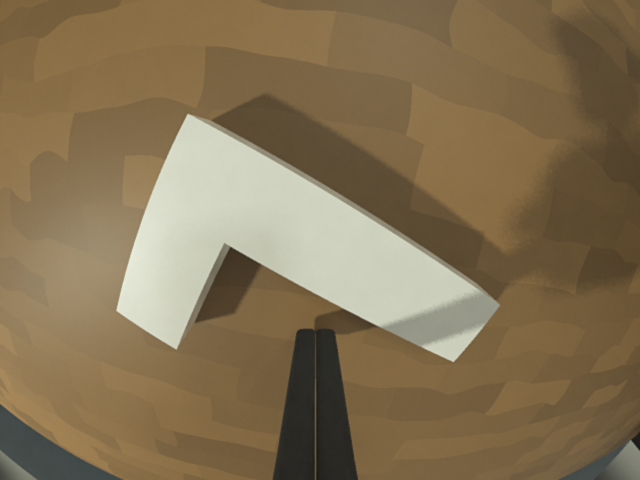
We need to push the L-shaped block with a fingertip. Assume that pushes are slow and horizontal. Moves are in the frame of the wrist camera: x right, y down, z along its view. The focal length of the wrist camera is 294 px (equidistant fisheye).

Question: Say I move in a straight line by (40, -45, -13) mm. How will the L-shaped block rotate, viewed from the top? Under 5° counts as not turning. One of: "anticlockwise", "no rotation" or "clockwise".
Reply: anticlockwise
